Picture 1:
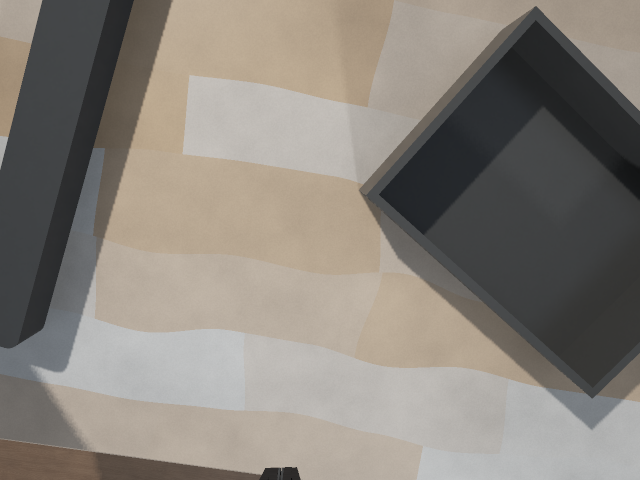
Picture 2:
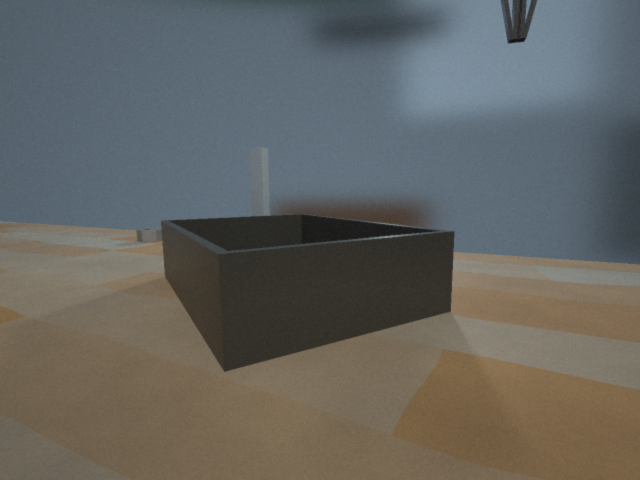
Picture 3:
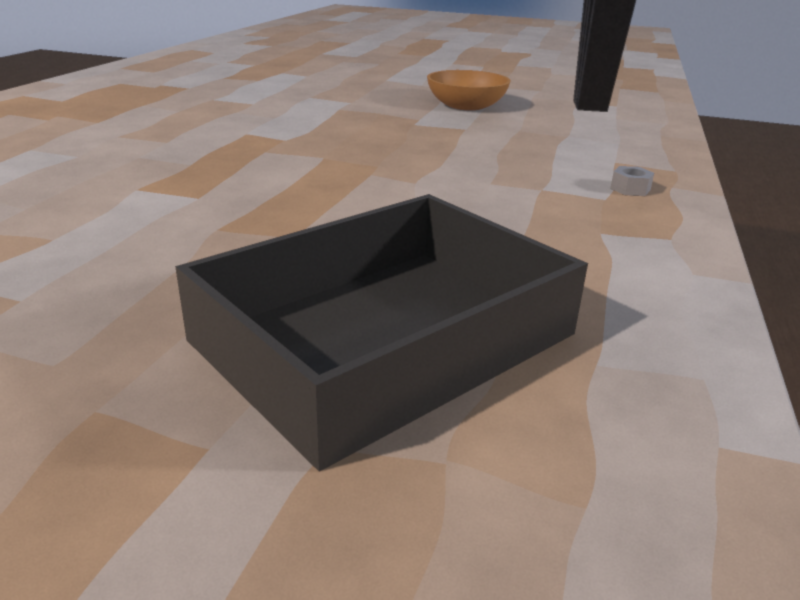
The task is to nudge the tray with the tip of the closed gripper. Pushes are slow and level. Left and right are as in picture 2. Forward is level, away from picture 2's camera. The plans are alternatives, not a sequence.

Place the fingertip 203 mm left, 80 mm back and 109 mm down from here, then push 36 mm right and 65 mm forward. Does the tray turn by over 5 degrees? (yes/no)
yes

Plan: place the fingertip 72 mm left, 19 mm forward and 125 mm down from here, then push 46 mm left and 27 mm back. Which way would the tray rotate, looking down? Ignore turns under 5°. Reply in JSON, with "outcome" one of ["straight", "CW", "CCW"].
{"outcome": "straight"}

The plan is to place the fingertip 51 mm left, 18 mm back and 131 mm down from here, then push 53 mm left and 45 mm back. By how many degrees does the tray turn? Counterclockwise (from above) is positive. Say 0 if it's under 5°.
-32

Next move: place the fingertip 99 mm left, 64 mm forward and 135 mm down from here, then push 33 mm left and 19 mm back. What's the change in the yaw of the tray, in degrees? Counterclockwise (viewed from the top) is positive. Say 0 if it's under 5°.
14

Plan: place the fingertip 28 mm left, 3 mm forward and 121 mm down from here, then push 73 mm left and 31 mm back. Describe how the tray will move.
It slides, and turns clockwise by about 10° (seen from above).

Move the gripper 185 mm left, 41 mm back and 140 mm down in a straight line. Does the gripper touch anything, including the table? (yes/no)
yes

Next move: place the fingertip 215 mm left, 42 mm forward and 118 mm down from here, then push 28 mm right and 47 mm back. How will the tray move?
It slides, and turns counterclockwise by about 15° (seen from above).

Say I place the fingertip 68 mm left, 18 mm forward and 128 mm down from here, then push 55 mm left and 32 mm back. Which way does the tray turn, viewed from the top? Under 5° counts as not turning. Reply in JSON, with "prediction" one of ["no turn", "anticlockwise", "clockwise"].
{"prediction": "no turn"}

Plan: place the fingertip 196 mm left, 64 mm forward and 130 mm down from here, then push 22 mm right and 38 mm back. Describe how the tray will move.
It slides along with almost no turn.

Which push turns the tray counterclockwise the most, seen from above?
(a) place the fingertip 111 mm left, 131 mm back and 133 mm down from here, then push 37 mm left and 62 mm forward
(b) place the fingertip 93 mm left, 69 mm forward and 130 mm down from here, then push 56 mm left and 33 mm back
(b)

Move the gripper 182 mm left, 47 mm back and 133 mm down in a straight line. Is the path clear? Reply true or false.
false
